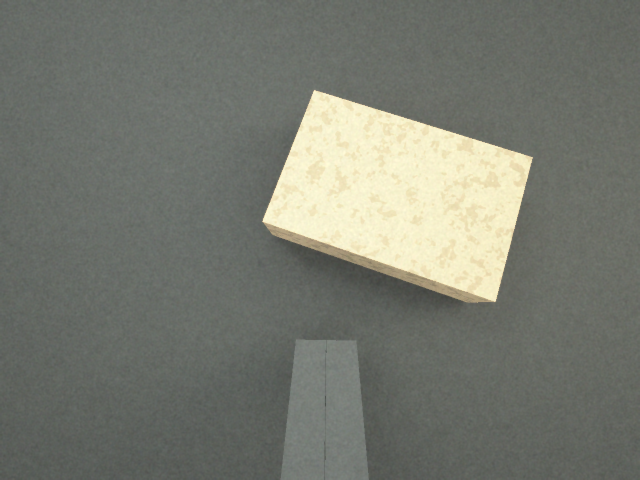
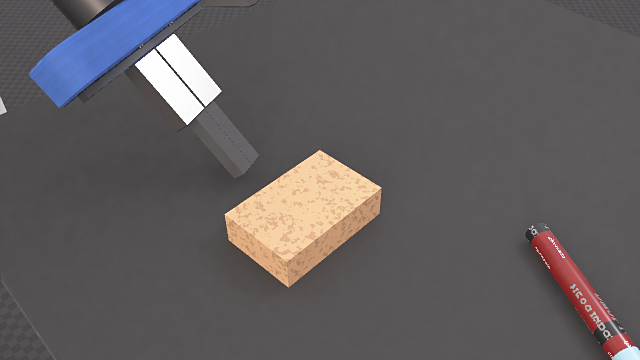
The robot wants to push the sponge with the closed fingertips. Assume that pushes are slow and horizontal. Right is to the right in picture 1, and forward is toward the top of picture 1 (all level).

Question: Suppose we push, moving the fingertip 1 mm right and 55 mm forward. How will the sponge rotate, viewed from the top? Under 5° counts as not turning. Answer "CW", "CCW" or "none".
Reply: CW

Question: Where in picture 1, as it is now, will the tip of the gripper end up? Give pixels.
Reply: (327, 217)

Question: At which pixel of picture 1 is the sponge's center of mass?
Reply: (392, 199)

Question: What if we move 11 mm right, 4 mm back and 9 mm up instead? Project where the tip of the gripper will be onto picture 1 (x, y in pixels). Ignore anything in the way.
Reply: (354, 363)

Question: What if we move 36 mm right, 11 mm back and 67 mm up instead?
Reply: (502, 445)

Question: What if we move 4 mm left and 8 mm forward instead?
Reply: (315, 328)

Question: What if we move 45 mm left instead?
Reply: (214, 349)
